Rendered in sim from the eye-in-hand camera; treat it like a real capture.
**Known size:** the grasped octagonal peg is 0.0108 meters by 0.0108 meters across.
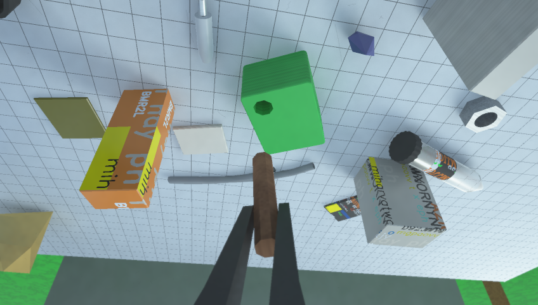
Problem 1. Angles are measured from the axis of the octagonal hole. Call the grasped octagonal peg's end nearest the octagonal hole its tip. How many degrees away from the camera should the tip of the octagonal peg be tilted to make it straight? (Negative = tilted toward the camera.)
-17.3°

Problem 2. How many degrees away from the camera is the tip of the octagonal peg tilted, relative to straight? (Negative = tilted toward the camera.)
17.3°

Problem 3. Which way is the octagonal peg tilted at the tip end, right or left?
Left

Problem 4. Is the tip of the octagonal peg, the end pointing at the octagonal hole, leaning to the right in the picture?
No

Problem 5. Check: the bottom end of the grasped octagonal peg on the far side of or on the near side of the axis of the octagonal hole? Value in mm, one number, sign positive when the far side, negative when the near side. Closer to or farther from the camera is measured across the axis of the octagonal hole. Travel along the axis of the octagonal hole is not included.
-1.2
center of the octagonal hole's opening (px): (263, 108)
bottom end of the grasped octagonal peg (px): (262, 160)
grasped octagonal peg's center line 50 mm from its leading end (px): (266, 223)
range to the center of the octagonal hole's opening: 21.6 cm
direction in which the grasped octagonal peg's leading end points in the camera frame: [-0.05, -0.54, 0.84]
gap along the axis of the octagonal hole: 45.8 mm
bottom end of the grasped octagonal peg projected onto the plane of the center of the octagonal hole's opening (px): (262, 106)
